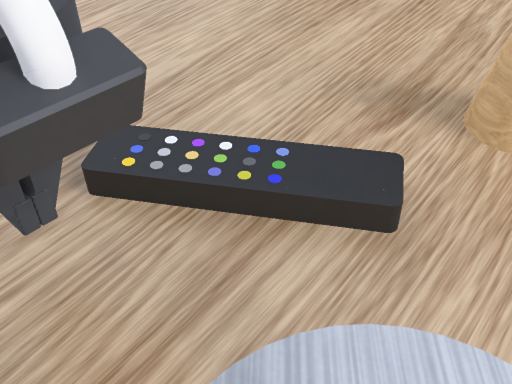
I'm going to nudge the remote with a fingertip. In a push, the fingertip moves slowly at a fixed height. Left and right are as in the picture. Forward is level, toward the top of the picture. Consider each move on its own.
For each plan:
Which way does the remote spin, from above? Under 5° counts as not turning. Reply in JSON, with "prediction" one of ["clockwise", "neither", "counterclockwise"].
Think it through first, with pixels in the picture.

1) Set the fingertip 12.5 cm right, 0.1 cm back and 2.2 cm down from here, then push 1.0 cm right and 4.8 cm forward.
Center of mass: (242, 174)
Path: (308, 250) to (321, 184)
Looking along the push, its line passes 4.3 cm right of the center of mass.
Pushing on the right turns it counterclockwise.
Answer: {"prediction": "counterclockwise"}

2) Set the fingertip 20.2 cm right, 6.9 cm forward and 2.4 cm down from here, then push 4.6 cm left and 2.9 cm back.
Center of mass: (242, 174)
Path: (436, 160) to (361, 195)
Looking along the push, its line passes 4.8 cm left of the center of mass.
Pushing on the left turns it clockwise.
Answer: {"prediction": "clockwise"}
